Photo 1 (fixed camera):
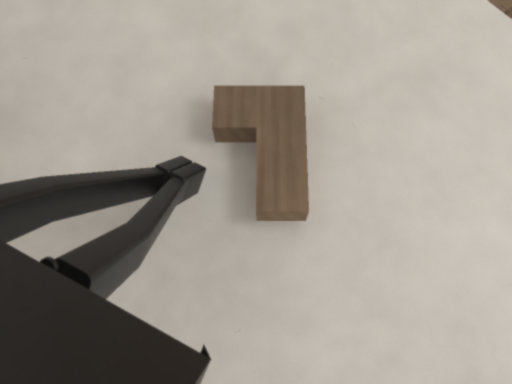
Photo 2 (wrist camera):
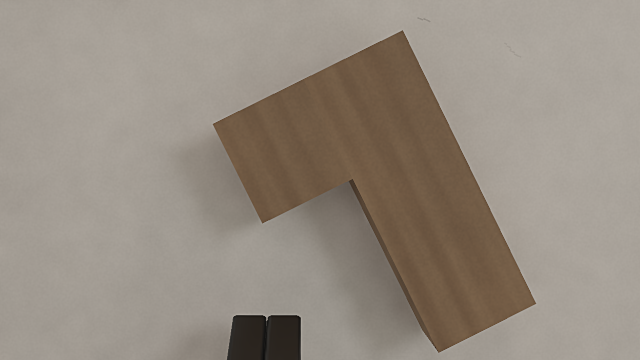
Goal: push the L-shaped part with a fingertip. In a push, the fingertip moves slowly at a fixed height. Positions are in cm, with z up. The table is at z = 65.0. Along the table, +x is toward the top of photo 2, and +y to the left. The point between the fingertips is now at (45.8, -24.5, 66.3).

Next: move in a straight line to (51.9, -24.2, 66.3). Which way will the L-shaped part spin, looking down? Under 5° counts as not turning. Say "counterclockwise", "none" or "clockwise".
clockwise

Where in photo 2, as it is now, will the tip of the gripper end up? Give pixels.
(253, 92)

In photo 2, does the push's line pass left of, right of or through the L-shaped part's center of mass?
Left of it
